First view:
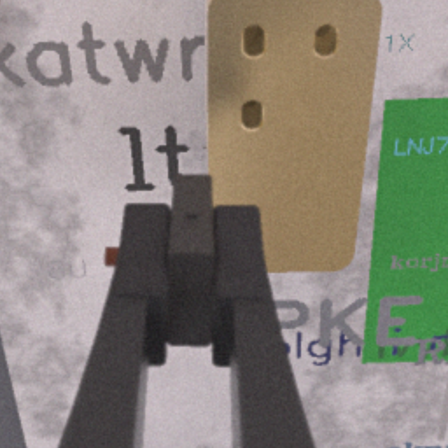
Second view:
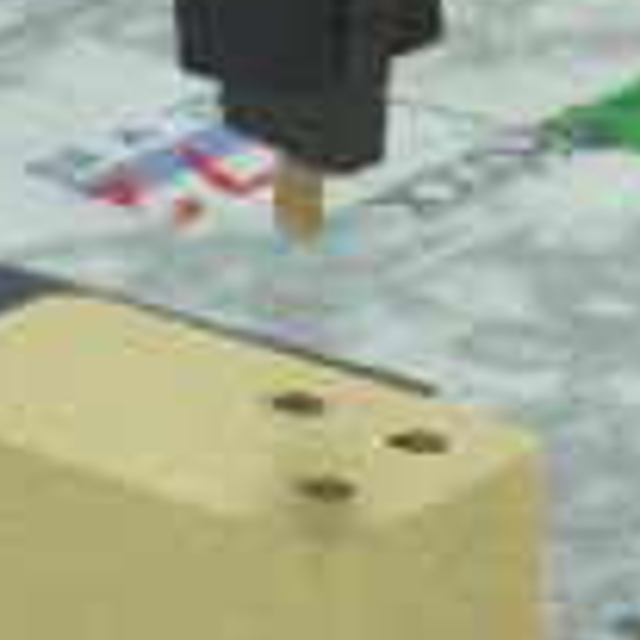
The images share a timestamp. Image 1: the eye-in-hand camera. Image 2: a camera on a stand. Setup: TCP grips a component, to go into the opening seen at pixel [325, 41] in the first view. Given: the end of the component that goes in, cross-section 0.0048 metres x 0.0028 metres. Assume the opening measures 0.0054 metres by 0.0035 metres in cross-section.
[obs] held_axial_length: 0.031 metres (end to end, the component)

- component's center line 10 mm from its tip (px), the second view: (303, 121)
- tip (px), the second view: (296, 230)
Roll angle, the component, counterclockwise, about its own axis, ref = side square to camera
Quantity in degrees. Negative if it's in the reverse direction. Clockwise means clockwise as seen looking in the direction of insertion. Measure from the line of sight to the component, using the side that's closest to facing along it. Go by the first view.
0
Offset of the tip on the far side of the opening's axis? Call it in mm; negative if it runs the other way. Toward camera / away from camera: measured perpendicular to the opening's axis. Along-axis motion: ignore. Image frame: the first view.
18.7
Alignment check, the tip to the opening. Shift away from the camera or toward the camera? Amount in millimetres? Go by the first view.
toward, 18.7 mm
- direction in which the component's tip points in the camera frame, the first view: [-0.01, -0.44, 0.90]
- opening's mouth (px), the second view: (324, 487)
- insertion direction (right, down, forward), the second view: [0.02, 0.94, 0.35]
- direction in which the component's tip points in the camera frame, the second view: [-0.07, 0.90, 0.42]
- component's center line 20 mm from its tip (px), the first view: (191, 257)
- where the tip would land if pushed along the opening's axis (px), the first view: (193, 158)
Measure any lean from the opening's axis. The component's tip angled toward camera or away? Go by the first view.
away
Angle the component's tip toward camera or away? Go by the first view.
toward
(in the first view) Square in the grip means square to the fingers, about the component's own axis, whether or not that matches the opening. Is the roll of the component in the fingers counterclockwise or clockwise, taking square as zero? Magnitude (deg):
0°
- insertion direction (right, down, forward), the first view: [0.00, -0.55, 0.84]
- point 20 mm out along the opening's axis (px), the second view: (314, 251)
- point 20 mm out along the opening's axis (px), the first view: (343, 100)
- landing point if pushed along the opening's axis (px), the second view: (301, 343)
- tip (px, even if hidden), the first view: (192, 192)
